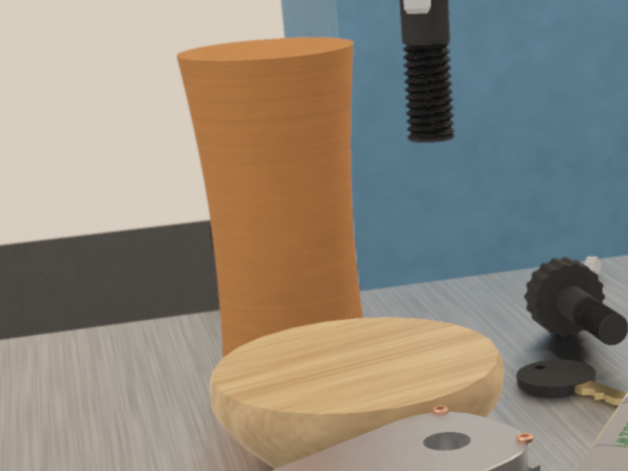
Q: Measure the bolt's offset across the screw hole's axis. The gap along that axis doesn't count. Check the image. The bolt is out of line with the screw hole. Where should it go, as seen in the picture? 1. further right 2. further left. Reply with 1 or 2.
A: 2
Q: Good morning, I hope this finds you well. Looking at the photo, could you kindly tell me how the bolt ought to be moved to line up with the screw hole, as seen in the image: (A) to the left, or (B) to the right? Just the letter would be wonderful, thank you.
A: A
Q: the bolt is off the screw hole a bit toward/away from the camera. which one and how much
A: toward, 2.0 mm
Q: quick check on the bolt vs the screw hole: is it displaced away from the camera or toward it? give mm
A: toward the camera, 2.0 mm
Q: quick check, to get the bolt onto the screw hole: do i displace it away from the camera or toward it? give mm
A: away from the camera, 2.0 mm
